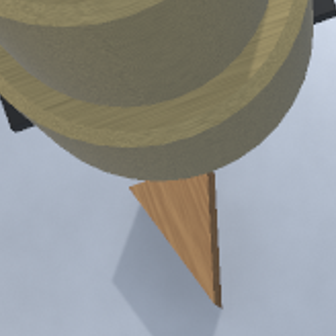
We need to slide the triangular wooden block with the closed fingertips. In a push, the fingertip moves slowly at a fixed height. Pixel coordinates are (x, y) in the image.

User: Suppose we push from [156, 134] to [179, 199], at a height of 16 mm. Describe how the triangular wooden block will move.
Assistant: It slides along with almost no turn.

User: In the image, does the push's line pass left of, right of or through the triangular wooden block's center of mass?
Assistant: Through it

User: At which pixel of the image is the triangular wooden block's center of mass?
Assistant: [188, 222]

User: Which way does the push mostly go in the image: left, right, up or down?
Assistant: down
